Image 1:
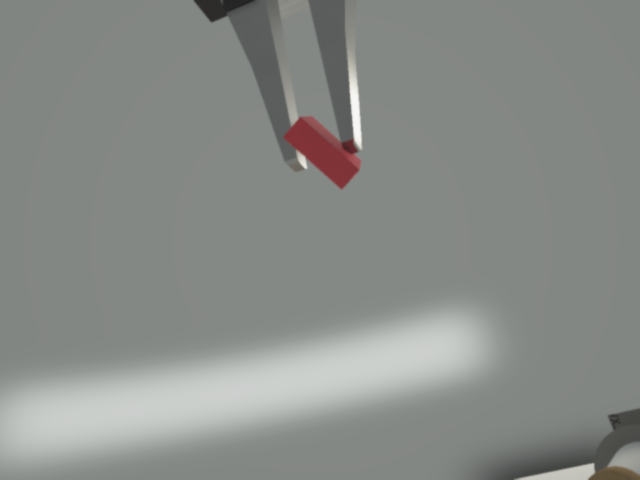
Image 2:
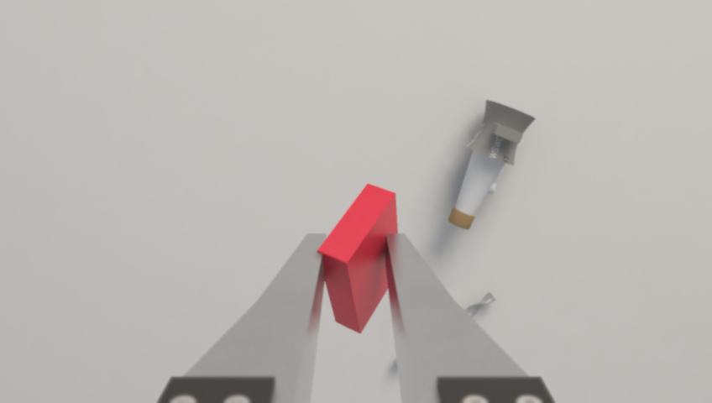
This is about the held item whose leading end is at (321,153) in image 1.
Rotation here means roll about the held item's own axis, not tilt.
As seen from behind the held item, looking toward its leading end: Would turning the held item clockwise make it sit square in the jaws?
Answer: no
